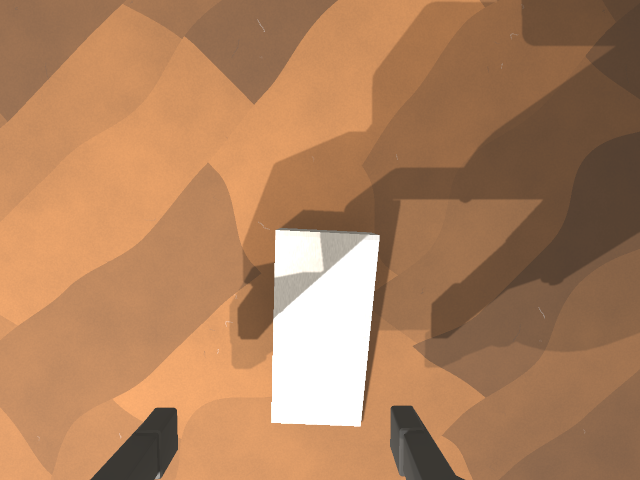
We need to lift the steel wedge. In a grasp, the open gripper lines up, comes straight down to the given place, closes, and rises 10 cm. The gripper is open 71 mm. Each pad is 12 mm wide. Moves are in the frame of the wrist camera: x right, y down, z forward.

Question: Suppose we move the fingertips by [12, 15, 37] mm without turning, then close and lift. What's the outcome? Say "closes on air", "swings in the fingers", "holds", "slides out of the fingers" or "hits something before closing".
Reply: closes on air

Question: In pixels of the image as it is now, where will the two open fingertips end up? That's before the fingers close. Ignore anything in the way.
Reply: [237, 421] and [403, 420]
